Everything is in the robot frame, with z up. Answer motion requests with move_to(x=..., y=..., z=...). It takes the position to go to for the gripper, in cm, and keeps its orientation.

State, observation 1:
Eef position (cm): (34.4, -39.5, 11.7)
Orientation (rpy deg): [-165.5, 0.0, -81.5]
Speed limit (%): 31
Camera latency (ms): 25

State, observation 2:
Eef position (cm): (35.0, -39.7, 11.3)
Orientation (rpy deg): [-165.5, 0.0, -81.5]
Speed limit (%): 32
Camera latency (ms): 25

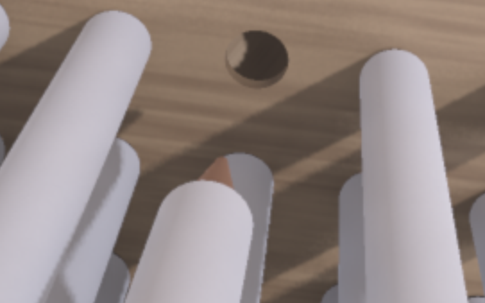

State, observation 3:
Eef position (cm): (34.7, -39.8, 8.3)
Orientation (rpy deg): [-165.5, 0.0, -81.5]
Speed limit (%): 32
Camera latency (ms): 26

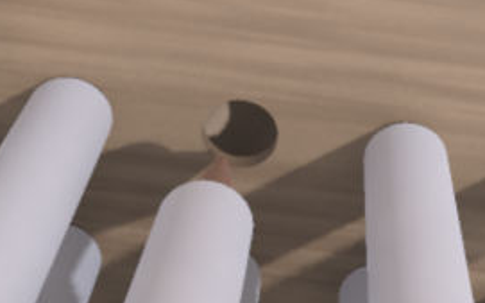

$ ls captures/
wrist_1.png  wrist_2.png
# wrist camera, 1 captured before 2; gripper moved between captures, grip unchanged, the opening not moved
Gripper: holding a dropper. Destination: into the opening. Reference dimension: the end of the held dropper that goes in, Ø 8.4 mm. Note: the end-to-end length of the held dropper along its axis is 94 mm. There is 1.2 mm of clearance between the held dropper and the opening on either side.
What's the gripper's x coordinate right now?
34.7 cm
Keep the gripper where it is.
move_to(x=34.7, y=-39.8, z=8.3)
